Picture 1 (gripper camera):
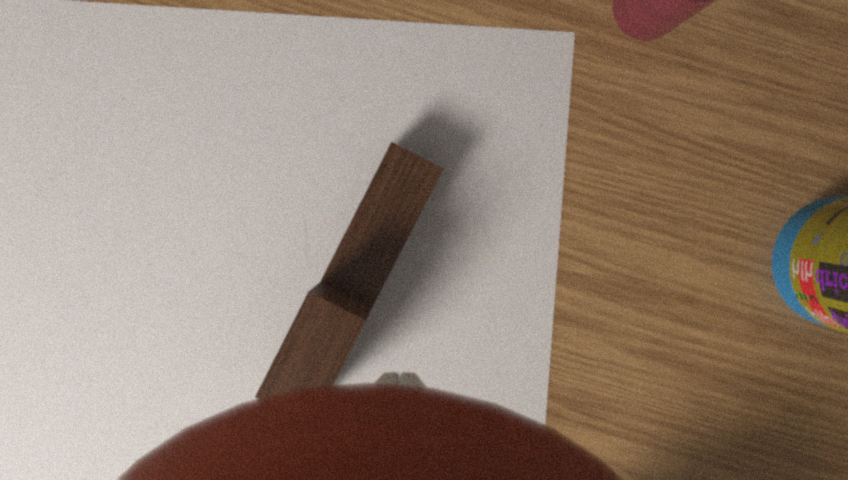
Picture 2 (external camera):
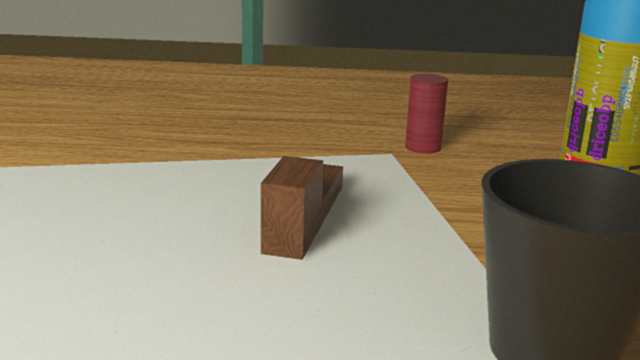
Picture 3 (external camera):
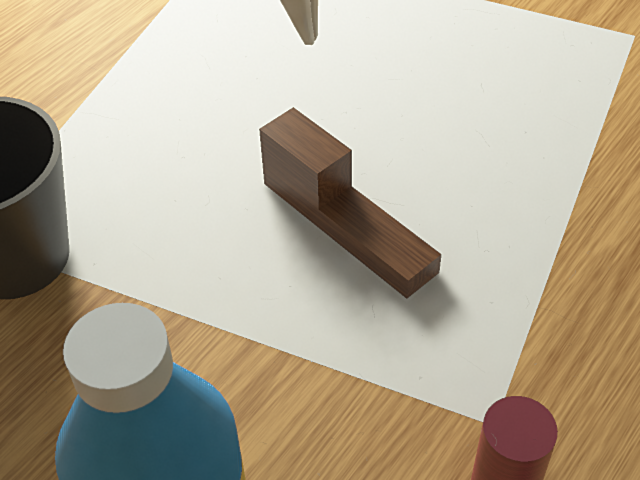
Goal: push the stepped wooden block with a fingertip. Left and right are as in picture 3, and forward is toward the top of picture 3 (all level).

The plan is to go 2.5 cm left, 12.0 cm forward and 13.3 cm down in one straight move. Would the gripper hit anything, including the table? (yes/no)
no
